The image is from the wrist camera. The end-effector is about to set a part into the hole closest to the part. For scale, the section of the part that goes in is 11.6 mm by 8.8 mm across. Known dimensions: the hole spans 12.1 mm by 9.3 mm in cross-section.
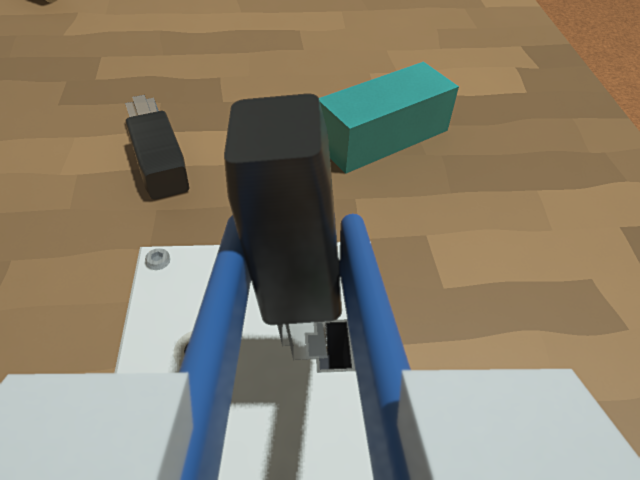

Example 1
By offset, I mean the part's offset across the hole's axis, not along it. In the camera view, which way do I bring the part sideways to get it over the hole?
To the right
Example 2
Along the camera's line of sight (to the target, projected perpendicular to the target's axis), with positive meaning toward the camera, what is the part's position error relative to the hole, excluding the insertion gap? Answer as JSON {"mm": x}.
{"mm": 6}
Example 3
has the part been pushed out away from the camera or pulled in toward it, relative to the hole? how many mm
pulled in toward the camera, 6 mm
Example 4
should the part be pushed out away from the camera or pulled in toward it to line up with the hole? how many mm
pushed out away from the camera, 6 mm
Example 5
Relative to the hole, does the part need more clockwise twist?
No.
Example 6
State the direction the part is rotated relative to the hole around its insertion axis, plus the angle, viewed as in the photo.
clockwise, 2°
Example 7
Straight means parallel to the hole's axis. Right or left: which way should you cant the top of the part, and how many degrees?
Right, 7 degrees
